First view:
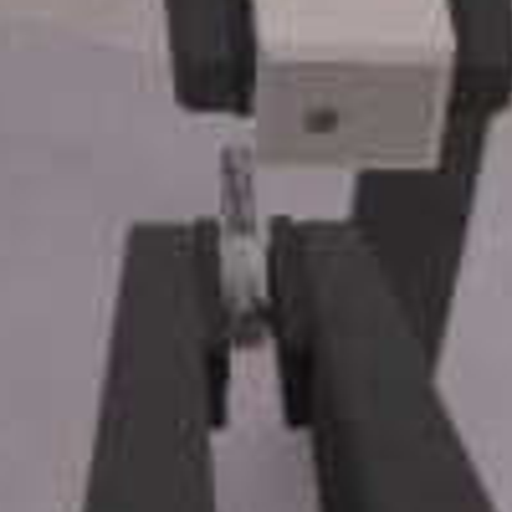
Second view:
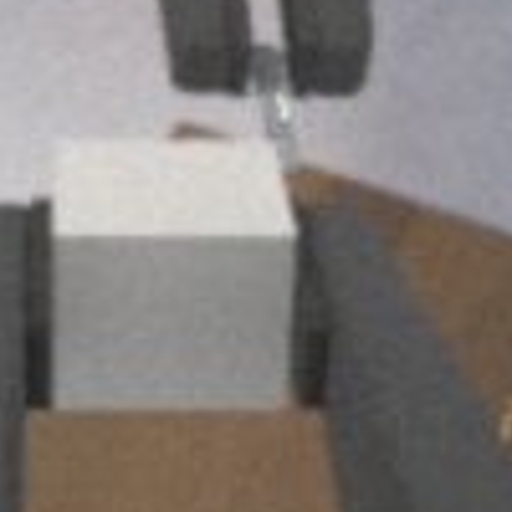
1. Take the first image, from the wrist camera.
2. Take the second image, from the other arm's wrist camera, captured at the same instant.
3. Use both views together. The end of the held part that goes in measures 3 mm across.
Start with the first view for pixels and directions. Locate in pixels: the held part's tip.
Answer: (235, 155)

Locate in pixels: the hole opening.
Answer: (321, 125)

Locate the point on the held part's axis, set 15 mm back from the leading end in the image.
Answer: (241, 262)

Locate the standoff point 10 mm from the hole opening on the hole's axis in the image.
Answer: (329, 192)

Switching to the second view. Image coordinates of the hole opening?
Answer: (193, 228)

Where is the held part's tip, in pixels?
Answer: (286, 157)

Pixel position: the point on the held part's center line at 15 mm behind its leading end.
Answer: (271, 96)

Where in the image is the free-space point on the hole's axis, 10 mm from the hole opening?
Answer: (187, 183)

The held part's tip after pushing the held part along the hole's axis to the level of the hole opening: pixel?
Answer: (296, 195)

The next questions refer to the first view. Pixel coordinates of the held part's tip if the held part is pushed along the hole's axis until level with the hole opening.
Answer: (232, 99)

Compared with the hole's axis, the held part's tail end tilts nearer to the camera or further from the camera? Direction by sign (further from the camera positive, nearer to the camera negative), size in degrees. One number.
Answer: -0.9

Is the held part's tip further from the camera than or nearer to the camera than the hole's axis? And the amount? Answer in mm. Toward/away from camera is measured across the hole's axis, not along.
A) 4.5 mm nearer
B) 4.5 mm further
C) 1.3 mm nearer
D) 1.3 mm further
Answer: A
